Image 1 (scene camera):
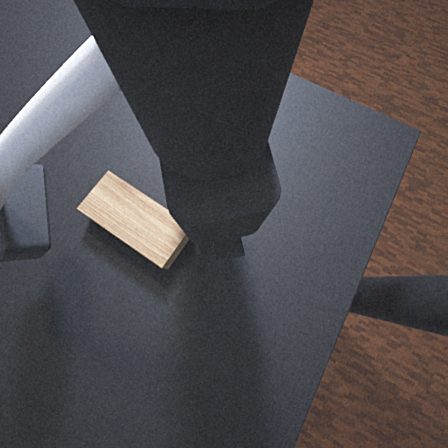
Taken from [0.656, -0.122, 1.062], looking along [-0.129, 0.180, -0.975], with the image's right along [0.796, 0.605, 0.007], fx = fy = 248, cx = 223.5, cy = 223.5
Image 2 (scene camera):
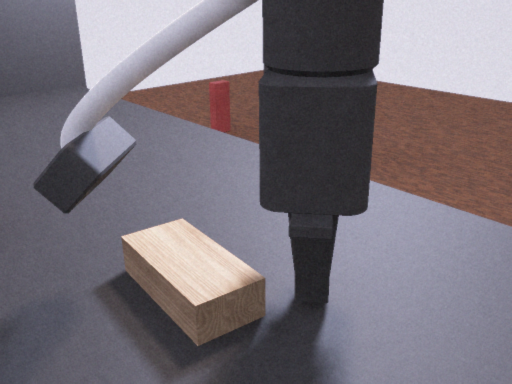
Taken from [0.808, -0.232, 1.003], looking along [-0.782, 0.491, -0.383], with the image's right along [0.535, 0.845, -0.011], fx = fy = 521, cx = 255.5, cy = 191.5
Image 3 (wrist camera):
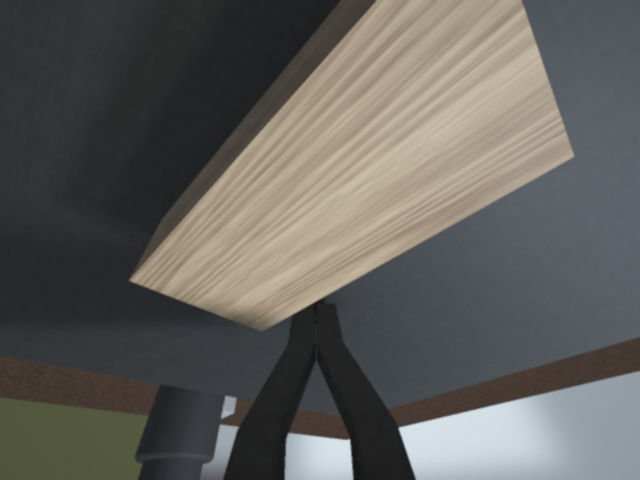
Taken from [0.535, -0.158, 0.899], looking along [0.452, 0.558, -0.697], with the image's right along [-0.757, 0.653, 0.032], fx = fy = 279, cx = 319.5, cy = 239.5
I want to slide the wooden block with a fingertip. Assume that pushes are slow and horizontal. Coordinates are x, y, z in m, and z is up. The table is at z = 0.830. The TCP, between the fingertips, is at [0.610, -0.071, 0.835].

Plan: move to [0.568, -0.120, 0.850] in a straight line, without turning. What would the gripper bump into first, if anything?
The wooden block
